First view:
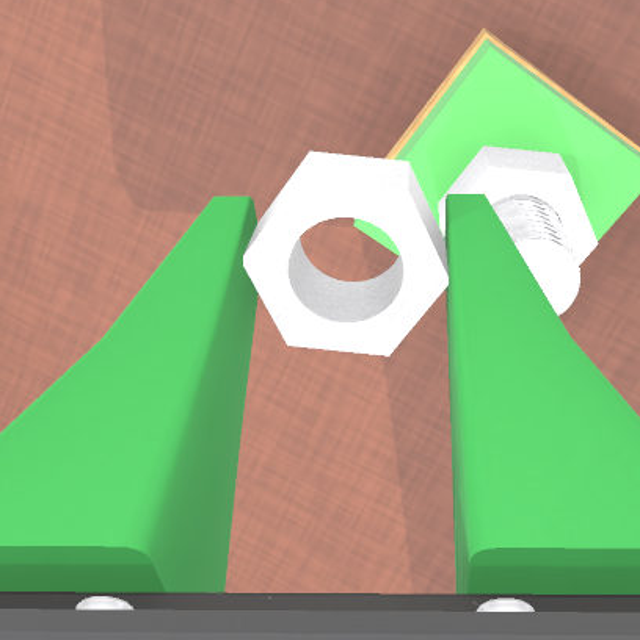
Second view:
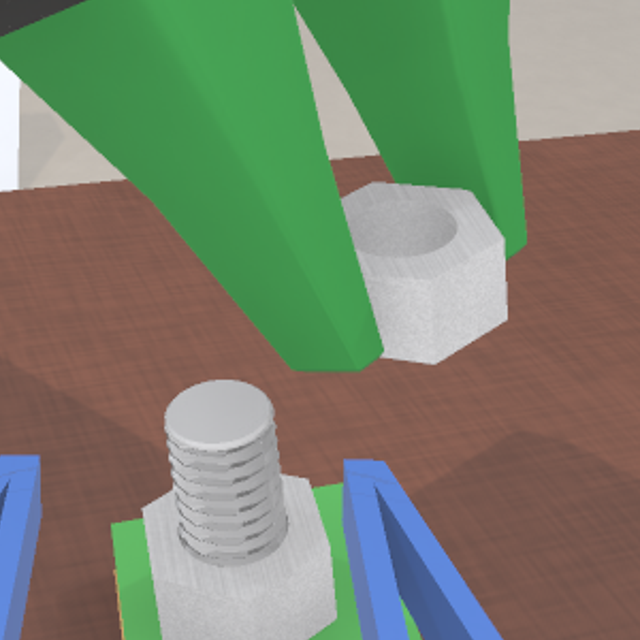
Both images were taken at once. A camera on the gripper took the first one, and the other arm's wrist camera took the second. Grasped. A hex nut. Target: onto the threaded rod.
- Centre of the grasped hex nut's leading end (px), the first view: x=351, y=234
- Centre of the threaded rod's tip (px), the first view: x=533, y=283
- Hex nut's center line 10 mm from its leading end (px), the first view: x=347, y=260
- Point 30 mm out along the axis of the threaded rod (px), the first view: x=563, y=380
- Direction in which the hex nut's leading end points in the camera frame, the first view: [0.03, -0.35, 0.94]
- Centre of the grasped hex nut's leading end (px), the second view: x=405, y=308
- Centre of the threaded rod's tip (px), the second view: x=218, y=410
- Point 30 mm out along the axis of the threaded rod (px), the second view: x=193, y=225
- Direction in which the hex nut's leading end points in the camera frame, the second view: [0.13, 0.93, 0.35]
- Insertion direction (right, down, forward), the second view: [0.13, 0.93, 0.36]
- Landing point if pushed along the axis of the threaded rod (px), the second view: x=408, y=341
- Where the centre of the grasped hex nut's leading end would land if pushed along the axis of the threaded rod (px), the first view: x=354, y=220
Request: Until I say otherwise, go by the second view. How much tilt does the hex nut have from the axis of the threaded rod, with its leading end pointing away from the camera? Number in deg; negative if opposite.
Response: 0
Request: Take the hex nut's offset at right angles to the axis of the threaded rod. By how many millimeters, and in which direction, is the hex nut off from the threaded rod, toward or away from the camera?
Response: 13.1 mm away from the camera
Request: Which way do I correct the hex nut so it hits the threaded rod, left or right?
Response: left
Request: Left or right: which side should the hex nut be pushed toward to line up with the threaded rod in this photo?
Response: left
